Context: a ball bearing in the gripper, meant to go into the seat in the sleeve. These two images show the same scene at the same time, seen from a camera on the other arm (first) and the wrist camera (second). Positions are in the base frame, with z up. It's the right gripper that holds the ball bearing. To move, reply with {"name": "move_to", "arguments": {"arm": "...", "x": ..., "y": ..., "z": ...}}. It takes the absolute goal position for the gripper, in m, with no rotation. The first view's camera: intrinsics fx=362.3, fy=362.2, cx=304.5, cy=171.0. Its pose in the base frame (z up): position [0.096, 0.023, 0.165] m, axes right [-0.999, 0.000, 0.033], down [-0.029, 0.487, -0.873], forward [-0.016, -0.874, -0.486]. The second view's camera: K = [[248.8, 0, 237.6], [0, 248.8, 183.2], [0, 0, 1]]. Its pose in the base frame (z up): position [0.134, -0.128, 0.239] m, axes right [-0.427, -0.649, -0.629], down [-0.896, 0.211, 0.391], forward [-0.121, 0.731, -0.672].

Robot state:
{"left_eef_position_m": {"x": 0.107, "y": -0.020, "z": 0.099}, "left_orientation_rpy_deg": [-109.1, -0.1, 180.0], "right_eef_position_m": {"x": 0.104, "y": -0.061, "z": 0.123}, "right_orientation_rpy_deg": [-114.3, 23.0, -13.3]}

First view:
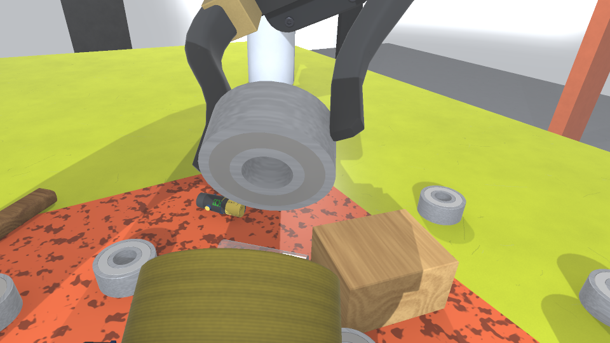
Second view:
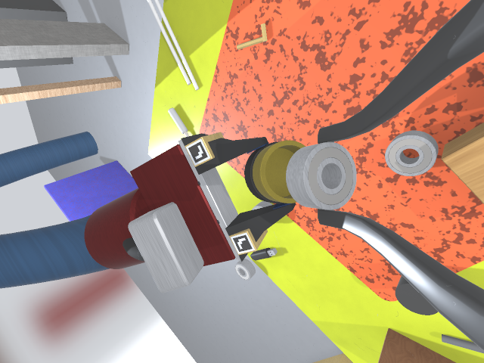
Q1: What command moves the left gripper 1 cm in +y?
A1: {"name": "move_to", "arguments": {"arm": "left", "x": 0.107, "y": -0.010, "z": 0.099}}
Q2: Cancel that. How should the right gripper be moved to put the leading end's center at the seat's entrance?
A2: {"name": "move_to", "arguments": {"arm": "right", "x": 0.107, "y": -0.039, "z": 0.109}}
